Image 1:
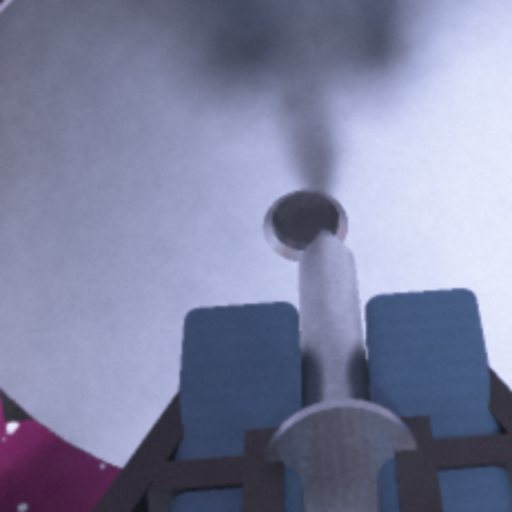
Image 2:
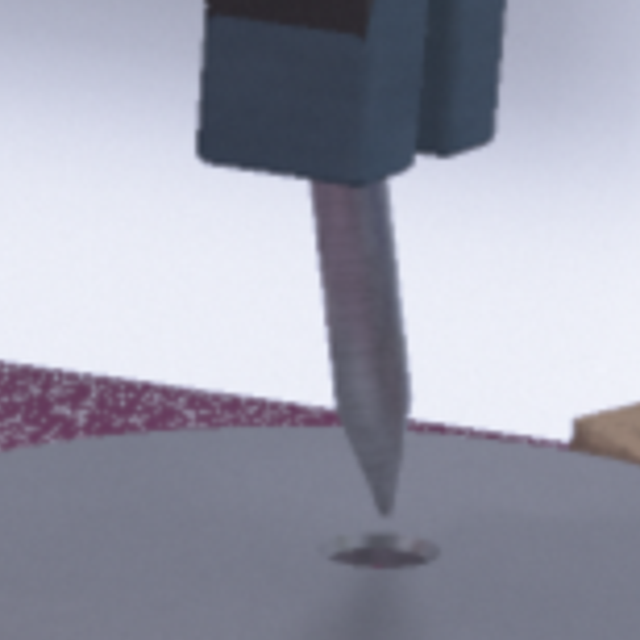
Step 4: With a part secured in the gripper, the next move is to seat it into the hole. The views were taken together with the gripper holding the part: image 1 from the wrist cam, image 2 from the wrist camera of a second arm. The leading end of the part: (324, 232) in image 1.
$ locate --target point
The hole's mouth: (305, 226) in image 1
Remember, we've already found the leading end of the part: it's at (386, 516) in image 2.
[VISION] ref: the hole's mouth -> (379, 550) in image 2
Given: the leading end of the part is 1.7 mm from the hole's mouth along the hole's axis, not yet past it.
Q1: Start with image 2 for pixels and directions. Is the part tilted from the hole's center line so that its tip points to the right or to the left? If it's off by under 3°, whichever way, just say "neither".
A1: Right
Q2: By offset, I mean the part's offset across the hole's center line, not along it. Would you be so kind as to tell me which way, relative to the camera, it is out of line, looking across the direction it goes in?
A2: Away from the camera
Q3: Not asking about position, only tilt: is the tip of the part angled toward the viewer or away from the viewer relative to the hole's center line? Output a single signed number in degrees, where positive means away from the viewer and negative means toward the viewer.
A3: -5
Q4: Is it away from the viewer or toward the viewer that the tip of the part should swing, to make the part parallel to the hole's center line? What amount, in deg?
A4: 5° away
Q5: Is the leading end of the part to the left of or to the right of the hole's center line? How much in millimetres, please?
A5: 0.3 mm right
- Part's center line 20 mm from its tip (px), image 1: (332, 339)
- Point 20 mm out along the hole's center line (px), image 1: (310, 375)
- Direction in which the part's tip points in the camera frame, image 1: [-0.11, -0.19, 0.98]
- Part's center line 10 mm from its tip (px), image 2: (368, 352)
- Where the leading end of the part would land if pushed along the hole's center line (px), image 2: (385, 543)
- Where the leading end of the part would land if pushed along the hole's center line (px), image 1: (323, 222)
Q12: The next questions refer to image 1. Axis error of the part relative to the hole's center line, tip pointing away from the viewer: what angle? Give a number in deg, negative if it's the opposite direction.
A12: 11
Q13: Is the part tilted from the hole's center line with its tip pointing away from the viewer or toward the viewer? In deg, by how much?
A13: 11° away
